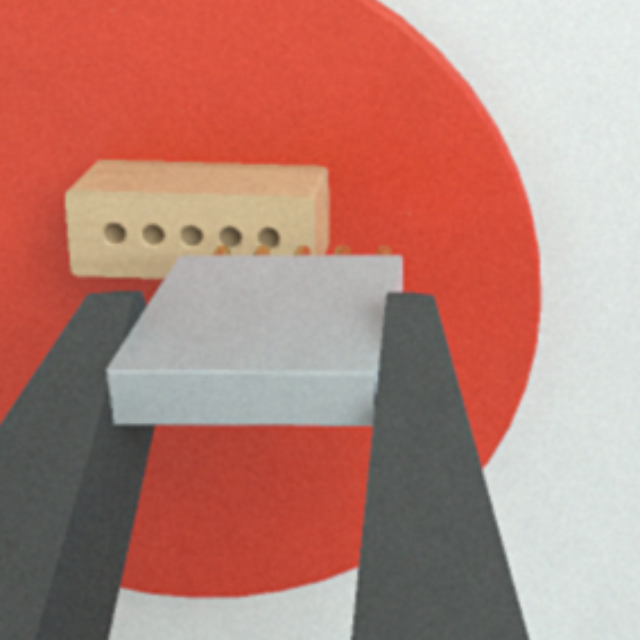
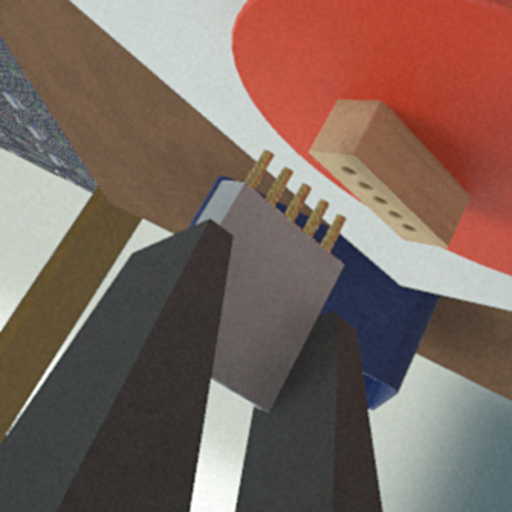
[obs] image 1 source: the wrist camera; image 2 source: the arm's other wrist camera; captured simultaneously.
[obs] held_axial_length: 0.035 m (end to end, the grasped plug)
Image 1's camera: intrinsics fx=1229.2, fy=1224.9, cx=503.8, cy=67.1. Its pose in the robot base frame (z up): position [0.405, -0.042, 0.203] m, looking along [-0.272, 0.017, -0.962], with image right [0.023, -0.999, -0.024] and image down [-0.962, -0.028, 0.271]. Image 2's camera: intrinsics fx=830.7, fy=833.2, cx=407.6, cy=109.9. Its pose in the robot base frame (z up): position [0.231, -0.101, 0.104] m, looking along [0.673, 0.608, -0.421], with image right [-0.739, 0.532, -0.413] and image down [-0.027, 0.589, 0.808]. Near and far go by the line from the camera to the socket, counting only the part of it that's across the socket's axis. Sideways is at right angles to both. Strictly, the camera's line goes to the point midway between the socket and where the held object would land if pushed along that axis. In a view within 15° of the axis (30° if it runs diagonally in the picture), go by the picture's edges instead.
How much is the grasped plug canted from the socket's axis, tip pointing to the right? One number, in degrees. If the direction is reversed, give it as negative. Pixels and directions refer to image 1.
0
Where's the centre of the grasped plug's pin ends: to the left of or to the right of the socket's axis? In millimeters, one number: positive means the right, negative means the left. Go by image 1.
+13.5
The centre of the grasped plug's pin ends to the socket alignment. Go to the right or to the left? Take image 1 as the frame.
Left
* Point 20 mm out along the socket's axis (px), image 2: (332, 298)
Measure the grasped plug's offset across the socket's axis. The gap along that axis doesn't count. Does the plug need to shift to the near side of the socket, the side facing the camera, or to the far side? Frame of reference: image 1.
far
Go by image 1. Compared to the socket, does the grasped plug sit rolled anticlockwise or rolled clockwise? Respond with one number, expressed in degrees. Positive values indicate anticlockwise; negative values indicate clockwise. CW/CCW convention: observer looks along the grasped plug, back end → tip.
+1
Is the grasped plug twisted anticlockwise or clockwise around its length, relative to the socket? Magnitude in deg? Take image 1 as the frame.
1° anticlockwise
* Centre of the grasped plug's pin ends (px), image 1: (303, 252)
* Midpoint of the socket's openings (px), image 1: (191, 236)
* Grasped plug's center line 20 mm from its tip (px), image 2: (249, 289)
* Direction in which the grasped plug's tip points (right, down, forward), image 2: [0.42, -0.80, 0.43]
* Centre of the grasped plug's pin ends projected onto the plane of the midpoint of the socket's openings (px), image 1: (312, 230)
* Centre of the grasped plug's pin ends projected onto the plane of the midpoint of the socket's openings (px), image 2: (325, 153)
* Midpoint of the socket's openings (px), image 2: (381, 201)
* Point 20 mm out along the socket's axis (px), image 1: (144, 306)
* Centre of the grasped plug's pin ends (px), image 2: (306, 186)
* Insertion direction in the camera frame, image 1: [0.02, -0.27, 0.96]
